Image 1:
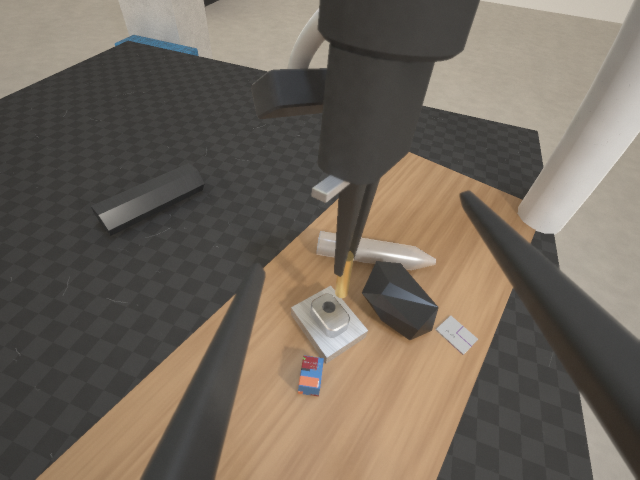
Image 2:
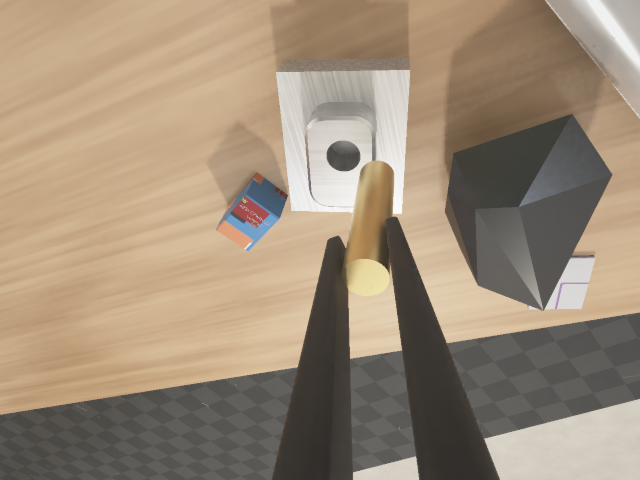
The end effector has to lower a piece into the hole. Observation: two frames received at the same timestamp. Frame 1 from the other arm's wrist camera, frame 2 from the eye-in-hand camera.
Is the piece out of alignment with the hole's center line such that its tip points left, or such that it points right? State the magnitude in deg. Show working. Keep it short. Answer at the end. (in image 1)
Tip at [341, 292]
30 mm back along its center line: [344, 272]
If it were straight, that would be at [345, 272]
The difference has a component of 1.2 px left
At about 1.23 px/mm, that's 1.2 / 1.23 = 1.0 mm
Its back end leans asin(1.0 / 30) = 2° that way, so its tip points right
So: 2° right
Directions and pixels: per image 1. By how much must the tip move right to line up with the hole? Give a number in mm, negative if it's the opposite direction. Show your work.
Tip at [341, 292], hole at [328, 307]
Gap along the axis ≈ 13.5 mm
Pushed straight in, it lands at [339, 301]
Its miss has a component of 9.6 px right
Scale that way ≈ 1.11 px/mm
Offset = 9.6 / 1.11 = 8.6 mm
So: -8.6
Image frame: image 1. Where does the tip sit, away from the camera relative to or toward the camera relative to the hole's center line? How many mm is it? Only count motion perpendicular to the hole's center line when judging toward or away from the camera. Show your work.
Image 1: tip at [341, 292], hole at [328, 307]
Image 2: tip at [376, 176], hole at [343, 156]
Let g be the gap along the axis, d the offset away from image 1's camera, and s the offset to the right in image 1
s ≈ 8.6 mm
In image 1 it looks 14.0 mm out along the axis: 0.52 g + 0.85 d - 0.02 s = 14.0
In image 2 it looks 4.2 mm out along the axis: 0.46 g - 0.74 d + 0.49 s = 4.2
Solving: g = 13.5 mm, d = 8.4 mm
So: 8.4 mm away
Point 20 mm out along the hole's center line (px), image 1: [330, 294]
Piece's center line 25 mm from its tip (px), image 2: [372, 218]
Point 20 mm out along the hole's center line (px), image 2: [337, 185]
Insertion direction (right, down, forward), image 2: [0.13, -0.60, 0.79]
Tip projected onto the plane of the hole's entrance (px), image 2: [378, 157]
